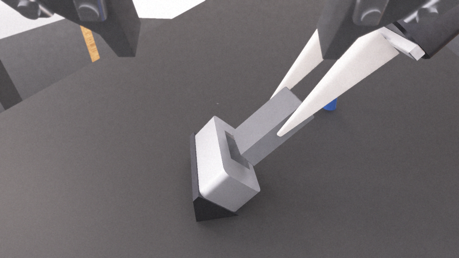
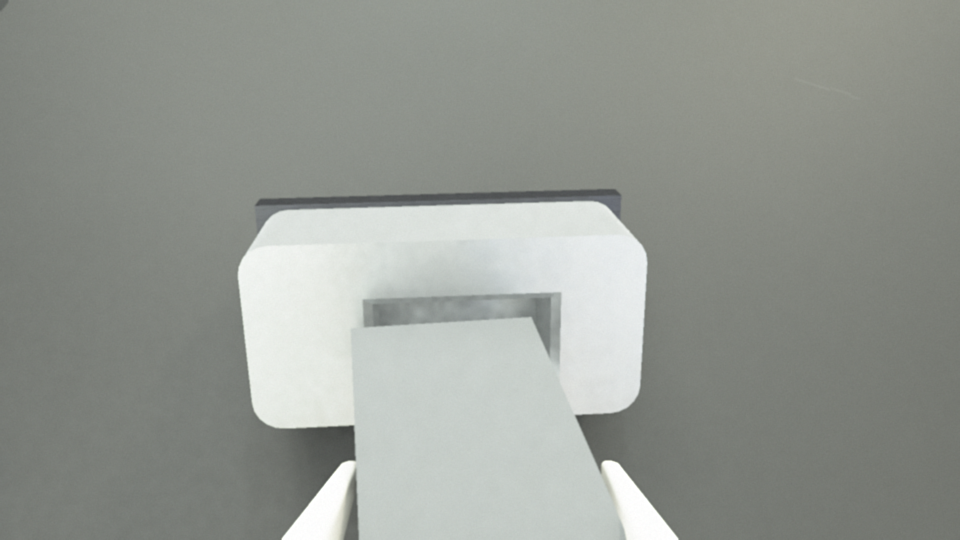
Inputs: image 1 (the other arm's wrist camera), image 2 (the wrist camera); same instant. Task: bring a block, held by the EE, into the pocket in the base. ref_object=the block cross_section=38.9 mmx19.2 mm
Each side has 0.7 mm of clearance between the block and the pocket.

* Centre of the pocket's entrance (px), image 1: (236, 149)
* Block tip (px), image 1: (241, 148)
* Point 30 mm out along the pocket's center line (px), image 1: (258, 128)
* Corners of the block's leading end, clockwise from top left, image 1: (231, 133), (242, 143), (252, 165), (240, 155)
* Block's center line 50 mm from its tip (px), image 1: (282, 114)
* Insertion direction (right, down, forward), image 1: [-0.67, 0.66, 0.34]
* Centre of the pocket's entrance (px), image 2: (463, 346)
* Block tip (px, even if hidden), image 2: (442, 359)
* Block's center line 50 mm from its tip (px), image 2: (477, 518)
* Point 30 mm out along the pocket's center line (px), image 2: (472, 409)
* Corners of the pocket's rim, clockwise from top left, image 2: (371, 307), (552, 300), (550, 383), (376, 391)
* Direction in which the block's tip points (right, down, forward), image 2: [-0.16, -0.43, 0.89]
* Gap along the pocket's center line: 5.8 mm
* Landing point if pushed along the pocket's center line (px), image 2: (441, 348)
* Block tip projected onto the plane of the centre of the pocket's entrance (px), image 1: (237, 152)
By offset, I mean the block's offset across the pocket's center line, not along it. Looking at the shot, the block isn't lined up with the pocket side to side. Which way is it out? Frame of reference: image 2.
Left
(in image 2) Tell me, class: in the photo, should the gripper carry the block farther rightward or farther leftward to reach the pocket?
It should carry it farther rightward.
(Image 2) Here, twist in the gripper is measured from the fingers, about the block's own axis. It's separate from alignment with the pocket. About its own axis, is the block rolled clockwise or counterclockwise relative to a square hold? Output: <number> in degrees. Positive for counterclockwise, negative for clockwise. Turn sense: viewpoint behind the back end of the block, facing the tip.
-1.1
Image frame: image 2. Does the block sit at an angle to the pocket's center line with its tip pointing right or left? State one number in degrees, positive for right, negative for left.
-4.1
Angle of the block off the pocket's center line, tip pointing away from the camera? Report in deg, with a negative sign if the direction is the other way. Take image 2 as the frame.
-7.7
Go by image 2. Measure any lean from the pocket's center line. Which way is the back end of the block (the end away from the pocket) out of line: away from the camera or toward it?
Away from the camera
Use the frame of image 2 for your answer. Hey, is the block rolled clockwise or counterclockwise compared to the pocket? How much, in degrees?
Clockwise, 0.9 degrees
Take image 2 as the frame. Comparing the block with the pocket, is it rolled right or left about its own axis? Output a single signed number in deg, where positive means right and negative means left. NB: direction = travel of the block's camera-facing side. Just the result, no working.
0.9
